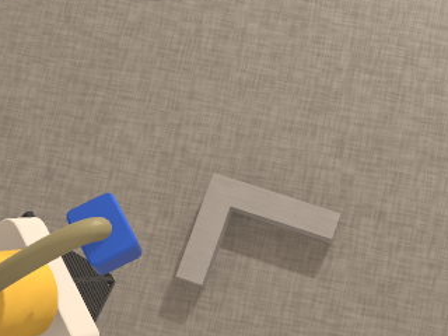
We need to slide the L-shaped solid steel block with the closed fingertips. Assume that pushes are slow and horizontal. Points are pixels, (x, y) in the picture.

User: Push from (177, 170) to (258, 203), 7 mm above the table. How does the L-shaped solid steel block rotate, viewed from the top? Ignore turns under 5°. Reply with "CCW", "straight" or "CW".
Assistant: CW
